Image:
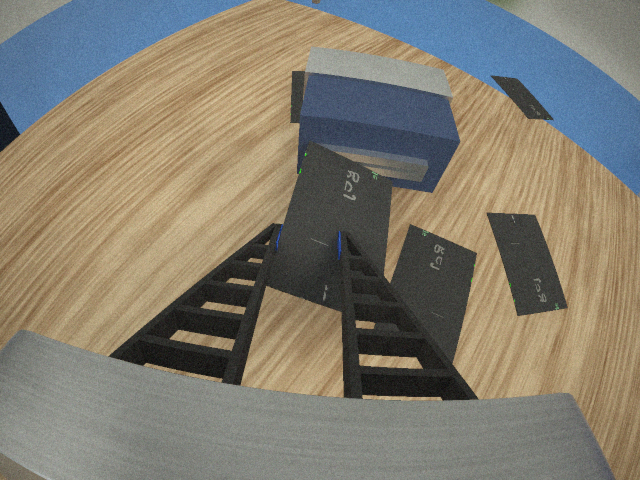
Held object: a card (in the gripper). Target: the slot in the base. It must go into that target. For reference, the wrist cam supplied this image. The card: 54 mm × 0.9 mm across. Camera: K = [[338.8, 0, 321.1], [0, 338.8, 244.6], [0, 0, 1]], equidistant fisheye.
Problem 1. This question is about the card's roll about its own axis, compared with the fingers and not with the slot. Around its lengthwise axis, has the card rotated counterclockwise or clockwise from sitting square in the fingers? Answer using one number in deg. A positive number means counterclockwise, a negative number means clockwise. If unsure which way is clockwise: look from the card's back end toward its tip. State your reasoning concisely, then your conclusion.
Across its tip, its midline runs from [311, 141] to [390, 180]
Square in the fingers, that would run from [307, 152] to [396, 171]
So it's rolled about 20° clockwise
=> -20
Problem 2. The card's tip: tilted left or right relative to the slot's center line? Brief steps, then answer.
Tip at [352, 161]
50 mm back along its center line: [338, 235]
If it were straight, that would be at [349, 237]
The difference has a component of 10.5 px left
At about 2.1 px/mm, that's 10.5 / 2.1 = 5.0 mm
Its back end leans asin(5.0 / 50) = 6° that way, so its tip points right
=> right
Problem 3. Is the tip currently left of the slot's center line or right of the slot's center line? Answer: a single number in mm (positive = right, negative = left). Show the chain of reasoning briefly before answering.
Tip at [352, 161], slot at [370, 165]
Gap along the axis ≈ 3.8 mm
Pushed straight in, it lands at [352, 156]
Its miss has a component of 17.4 px left
Scale that way ≈ 1.74 px/mm
Offset = 17.4 / 1.74 = 10.0 mm
=> -10.0
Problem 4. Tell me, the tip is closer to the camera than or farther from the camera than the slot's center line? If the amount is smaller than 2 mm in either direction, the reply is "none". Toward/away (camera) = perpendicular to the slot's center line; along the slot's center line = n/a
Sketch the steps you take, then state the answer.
Tip at [352, 161], slot at [370, 165]
Gap along the axis ≈ 3.8 mm
Pushed straight in, it lands at [352, 156]
Its miss has a component of 8.5 px closer to the camera
Scale that way ≈ 1.2 px/mm
Offset = 8.5 / 1.2 = 7.1 mm
=> closer
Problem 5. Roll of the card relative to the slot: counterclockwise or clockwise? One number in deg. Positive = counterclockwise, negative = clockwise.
-20
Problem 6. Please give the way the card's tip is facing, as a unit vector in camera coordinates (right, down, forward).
[0.19, -0.85, 0.49]
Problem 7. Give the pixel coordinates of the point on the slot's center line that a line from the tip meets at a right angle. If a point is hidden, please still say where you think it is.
[370, 170]
